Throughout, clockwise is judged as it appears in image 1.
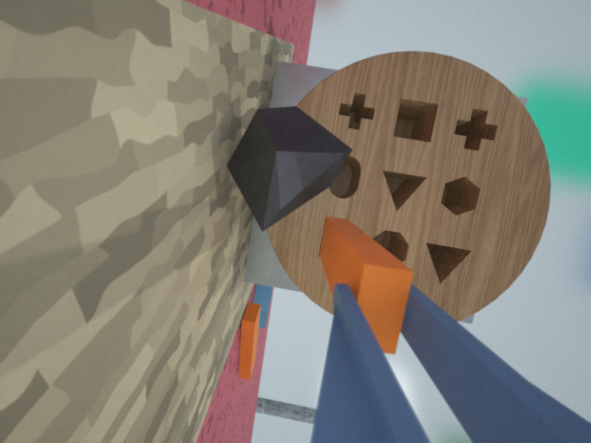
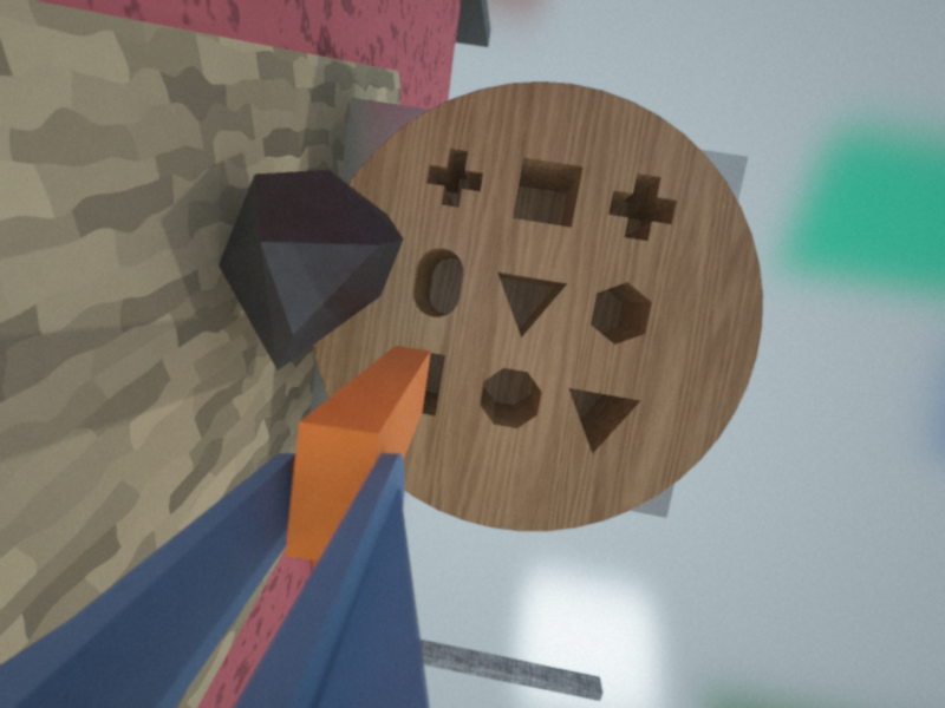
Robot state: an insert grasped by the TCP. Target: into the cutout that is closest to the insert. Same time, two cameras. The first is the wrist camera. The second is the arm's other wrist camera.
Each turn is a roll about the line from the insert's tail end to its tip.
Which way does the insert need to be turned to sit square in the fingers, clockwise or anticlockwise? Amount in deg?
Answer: anticlockwise, 9°

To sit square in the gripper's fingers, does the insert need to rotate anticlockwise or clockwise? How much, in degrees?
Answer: anticlockwise, 9°
